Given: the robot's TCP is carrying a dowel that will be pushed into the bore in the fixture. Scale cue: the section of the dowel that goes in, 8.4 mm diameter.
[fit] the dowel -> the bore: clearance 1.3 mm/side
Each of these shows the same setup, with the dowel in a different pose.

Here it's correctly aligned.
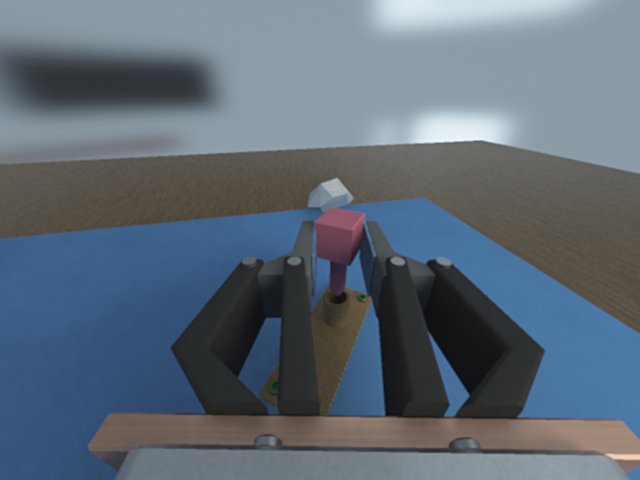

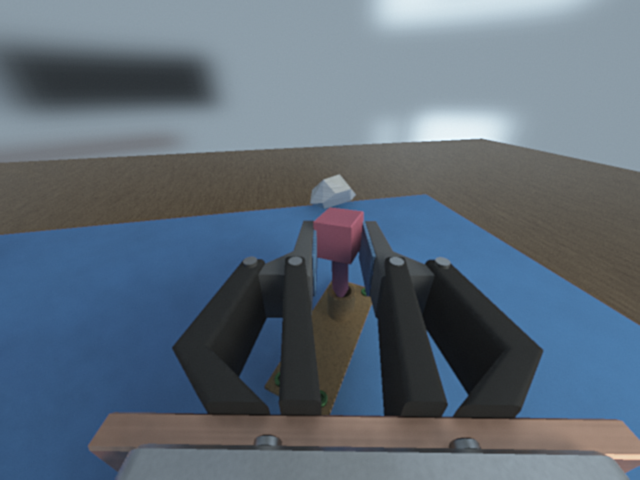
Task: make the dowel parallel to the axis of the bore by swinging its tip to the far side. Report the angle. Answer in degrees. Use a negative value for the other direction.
2.8
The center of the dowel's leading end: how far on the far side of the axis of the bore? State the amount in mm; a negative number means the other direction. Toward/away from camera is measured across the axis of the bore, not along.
-4
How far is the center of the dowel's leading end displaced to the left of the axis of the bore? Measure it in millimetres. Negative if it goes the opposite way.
0
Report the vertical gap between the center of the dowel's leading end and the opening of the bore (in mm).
0

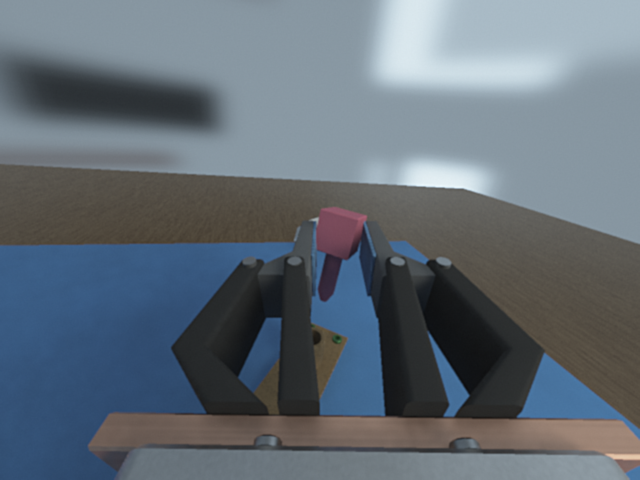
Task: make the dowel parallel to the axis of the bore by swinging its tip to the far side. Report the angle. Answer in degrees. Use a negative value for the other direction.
8.8
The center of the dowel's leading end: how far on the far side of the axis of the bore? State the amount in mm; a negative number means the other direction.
0
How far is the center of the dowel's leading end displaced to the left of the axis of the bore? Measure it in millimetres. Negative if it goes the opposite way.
-4
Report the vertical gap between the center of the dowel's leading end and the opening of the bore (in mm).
26

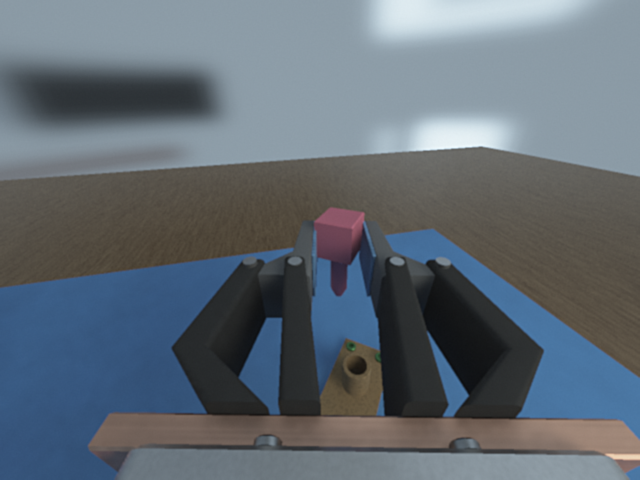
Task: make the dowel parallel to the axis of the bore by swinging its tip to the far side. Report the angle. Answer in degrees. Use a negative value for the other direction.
0.0
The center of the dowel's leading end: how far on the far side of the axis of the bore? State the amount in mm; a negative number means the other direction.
17
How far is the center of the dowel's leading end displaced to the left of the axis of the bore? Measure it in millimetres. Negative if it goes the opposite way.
11
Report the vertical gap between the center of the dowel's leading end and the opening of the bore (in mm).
33

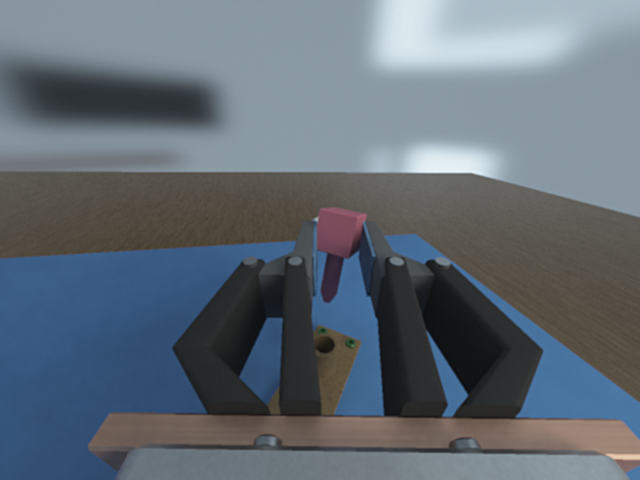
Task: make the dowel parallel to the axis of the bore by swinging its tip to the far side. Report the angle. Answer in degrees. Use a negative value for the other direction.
12.8
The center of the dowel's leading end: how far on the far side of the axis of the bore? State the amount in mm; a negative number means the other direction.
5
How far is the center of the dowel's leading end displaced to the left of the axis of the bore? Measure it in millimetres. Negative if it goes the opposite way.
0
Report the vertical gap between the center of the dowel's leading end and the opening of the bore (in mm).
25
